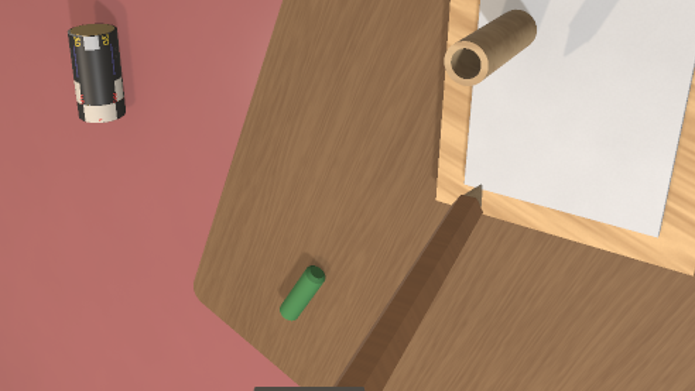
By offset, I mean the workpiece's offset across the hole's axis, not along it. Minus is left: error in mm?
10 mm

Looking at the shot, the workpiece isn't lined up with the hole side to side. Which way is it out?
Right

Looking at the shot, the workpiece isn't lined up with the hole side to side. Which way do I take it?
Left

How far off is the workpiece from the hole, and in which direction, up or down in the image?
38 mm down

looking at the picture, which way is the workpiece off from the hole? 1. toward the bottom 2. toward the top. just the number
1

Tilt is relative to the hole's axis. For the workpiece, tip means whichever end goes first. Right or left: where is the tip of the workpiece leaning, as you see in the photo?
left
